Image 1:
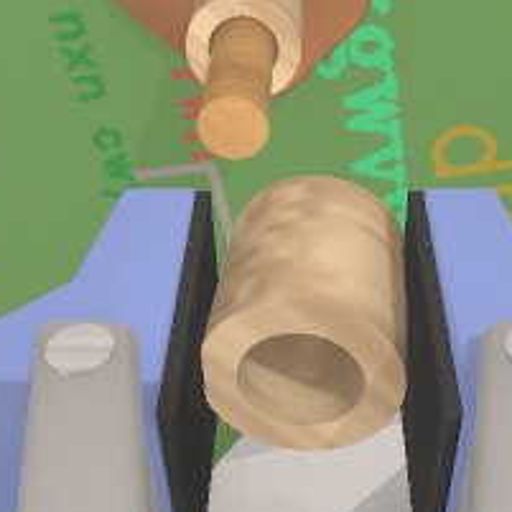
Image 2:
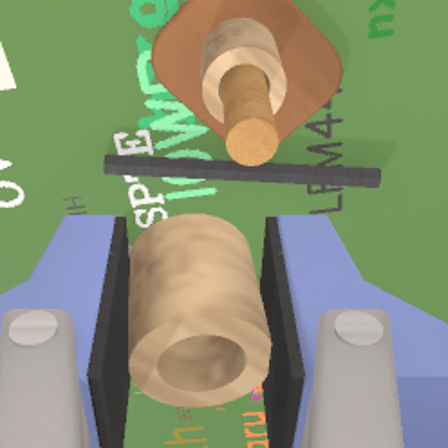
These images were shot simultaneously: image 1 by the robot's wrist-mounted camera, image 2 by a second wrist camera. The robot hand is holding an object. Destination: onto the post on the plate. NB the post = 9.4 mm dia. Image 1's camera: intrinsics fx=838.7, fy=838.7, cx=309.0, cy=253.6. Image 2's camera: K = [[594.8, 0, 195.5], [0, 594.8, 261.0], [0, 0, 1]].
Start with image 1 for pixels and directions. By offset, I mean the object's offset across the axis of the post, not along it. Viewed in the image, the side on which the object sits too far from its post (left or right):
Right
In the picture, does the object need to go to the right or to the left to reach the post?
It needs to go to the left.
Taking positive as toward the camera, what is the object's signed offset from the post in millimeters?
+4.3 mm
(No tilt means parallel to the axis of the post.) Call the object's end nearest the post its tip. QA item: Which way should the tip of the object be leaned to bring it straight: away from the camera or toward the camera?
The tip should be leaned 2° toward the camera.
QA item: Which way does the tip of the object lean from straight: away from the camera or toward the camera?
The tip leans 2° away from the camera.
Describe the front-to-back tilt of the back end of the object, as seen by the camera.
Leaning toward the camera
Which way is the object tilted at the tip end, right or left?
Right
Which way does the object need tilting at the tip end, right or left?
Left
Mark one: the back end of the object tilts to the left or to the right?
left
